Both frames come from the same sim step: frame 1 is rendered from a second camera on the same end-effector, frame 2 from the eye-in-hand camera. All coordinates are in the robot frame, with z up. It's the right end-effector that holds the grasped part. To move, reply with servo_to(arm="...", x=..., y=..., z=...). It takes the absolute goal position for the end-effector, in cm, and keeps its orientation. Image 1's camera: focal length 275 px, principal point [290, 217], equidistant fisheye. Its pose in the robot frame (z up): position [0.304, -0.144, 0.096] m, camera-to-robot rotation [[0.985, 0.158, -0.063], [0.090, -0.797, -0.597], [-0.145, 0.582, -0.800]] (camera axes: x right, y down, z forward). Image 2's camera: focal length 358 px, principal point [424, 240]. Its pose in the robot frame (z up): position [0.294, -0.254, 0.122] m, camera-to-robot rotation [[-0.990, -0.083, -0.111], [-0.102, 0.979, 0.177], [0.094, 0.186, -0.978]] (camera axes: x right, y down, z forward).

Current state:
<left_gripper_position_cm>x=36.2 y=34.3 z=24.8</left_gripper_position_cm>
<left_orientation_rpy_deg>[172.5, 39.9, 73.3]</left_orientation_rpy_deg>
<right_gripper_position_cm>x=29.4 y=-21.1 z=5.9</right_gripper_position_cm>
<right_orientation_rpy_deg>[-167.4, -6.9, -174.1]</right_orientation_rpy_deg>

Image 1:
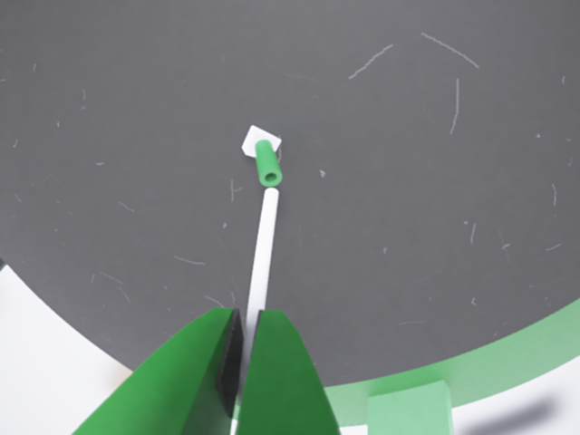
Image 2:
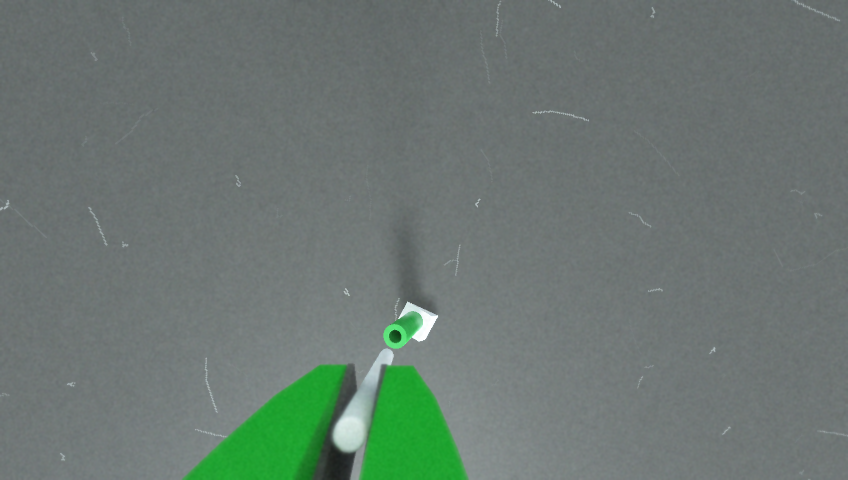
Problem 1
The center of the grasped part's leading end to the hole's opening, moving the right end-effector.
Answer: servo_to(arm="right", x=29.1, y=-21.2, z=4.7)
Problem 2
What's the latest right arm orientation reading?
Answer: [-167.4, -6.9, -174.1]
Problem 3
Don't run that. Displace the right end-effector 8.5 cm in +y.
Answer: servo_to(arm="right", x=29.4, y=-12.6, z=5.9)
